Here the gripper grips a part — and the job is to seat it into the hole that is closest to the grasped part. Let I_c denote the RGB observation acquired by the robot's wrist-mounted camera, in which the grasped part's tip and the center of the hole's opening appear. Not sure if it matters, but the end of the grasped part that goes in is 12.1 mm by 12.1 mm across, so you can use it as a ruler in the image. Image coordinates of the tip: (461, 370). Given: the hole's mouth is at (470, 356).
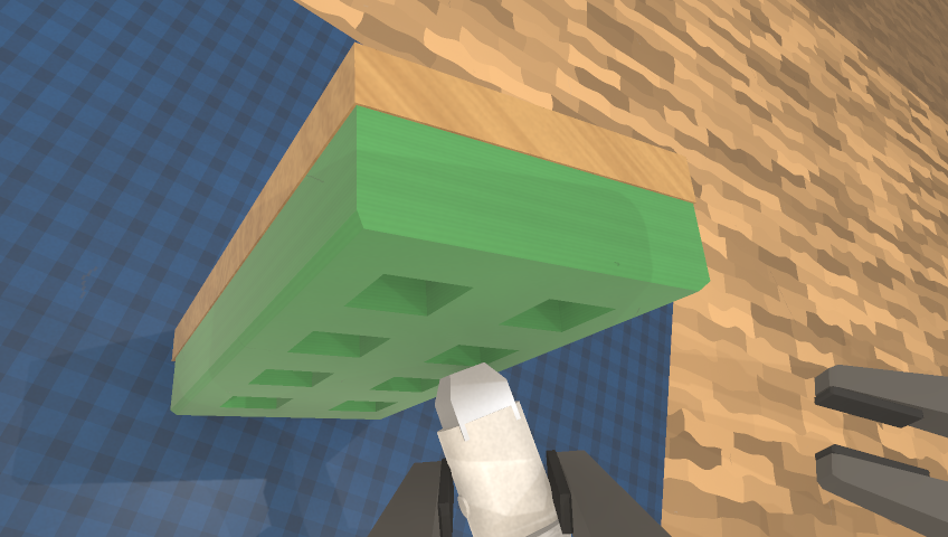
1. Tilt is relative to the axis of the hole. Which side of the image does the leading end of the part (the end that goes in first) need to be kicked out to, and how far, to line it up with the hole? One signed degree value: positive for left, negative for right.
-16°
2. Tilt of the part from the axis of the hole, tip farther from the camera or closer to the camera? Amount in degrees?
closer, 12 deg
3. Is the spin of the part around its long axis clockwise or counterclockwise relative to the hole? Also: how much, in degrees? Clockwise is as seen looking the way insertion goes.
counterclockwise, 16 deg
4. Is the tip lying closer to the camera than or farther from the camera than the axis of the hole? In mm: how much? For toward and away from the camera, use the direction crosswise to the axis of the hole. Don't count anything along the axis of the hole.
farther, 4 mm
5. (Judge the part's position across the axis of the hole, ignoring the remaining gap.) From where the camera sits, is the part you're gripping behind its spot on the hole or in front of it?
Behind
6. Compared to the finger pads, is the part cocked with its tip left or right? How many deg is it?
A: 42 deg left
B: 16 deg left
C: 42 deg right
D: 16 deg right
B
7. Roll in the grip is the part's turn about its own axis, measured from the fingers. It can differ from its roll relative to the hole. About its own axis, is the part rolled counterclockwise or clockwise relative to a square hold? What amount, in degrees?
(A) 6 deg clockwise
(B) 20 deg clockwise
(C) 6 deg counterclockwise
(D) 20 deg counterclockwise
B
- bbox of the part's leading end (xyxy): [440, 362, 484, 378]
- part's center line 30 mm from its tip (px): (514, 517)
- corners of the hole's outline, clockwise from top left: (423, 362), (458, 344), (519, 350), (480, 366)
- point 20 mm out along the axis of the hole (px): (477, 462)
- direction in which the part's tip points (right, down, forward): [-0.34, -0.93, 0.15]
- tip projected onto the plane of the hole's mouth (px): (461, 361)
